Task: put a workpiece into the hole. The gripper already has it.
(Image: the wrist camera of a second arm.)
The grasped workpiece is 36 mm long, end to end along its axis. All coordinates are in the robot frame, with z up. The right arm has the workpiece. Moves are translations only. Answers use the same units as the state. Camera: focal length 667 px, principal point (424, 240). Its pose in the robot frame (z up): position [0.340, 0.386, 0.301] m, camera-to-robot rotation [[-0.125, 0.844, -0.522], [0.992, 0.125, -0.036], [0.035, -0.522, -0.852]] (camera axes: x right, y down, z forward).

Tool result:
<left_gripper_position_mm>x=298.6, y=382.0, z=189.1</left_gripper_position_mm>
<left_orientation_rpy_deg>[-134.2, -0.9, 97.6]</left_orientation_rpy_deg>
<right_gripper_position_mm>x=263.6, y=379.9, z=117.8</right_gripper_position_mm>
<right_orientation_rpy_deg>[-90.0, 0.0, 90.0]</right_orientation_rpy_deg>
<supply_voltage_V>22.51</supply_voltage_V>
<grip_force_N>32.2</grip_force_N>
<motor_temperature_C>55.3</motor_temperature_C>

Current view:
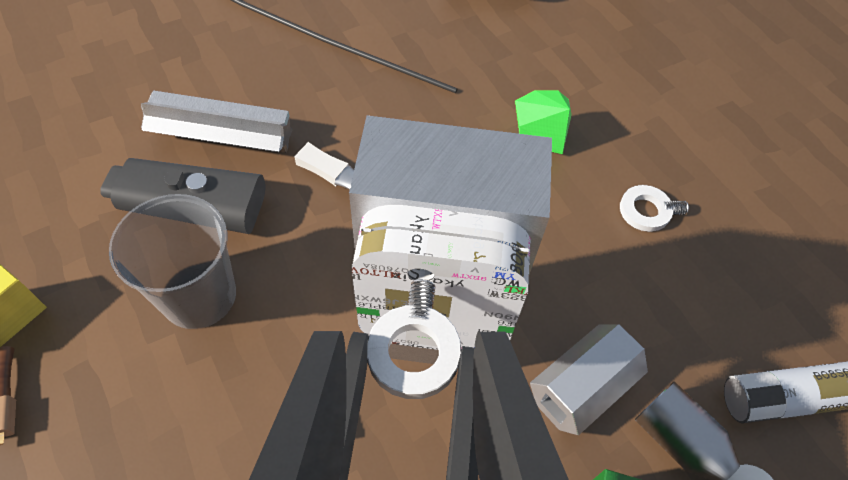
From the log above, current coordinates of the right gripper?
x=263.6, y=379.9, z=117.8
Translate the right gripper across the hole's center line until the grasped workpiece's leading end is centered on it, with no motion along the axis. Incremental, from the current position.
x=0.0, y=-1.2, z=-0.7
